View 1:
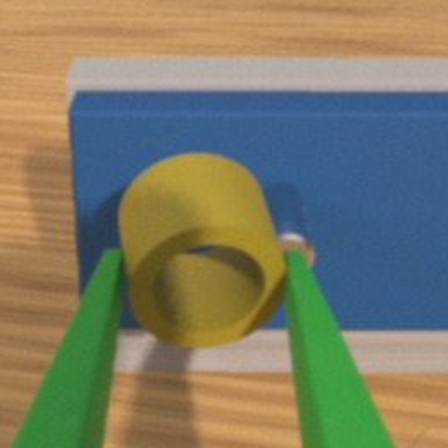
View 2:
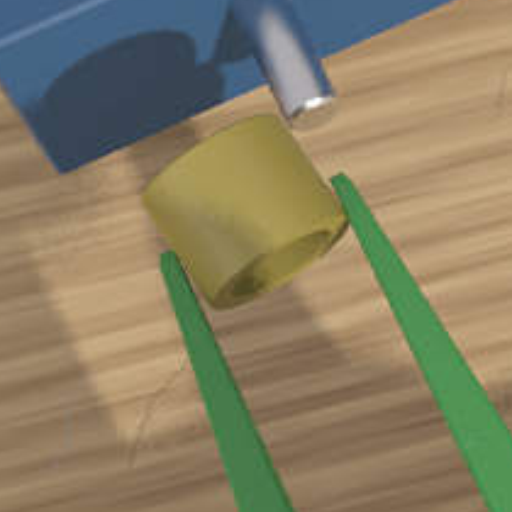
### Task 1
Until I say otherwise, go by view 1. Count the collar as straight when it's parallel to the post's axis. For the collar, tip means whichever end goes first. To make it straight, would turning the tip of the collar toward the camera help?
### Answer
No
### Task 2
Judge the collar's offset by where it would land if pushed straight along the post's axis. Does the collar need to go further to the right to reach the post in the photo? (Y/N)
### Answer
Y
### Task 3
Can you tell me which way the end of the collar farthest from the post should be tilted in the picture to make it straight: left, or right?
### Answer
Left
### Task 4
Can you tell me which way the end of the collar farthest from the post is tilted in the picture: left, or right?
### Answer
Right
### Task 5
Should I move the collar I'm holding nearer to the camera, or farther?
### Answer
I should move it farther.
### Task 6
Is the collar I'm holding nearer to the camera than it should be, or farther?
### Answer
It's nearer than it should be.
